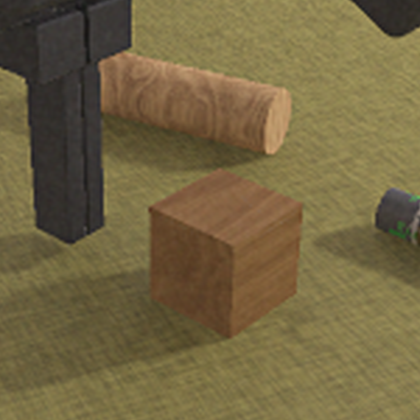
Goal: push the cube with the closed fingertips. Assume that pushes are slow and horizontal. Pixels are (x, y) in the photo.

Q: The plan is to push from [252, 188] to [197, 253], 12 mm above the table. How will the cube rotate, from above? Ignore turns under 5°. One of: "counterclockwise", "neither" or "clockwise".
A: counterclockwise
